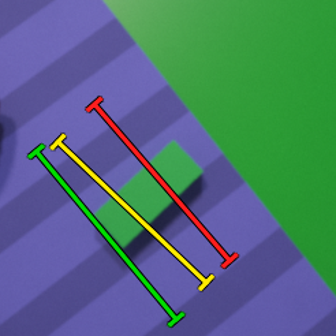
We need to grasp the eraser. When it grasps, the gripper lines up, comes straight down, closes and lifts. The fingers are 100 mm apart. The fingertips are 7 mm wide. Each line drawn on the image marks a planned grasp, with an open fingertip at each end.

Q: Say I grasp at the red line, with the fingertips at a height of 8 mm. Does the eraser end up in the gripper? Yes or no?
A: Yes
